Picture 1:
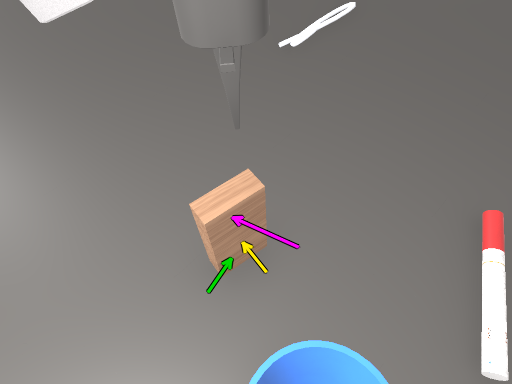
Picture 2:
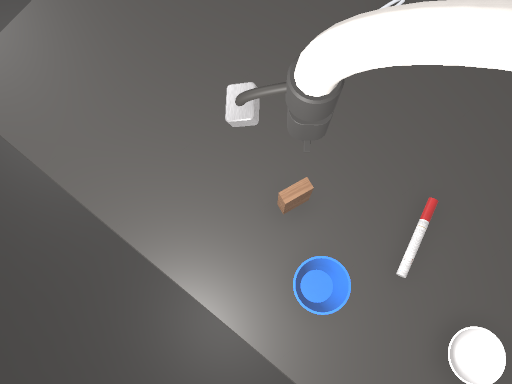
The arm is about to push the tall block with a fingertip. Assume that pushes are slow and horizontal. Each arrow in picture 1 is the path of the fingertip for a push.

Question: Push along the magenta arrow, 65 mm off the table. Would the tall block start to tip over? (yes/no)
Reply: yes

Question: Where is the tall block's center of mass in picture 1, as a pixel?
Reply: (233, 227)
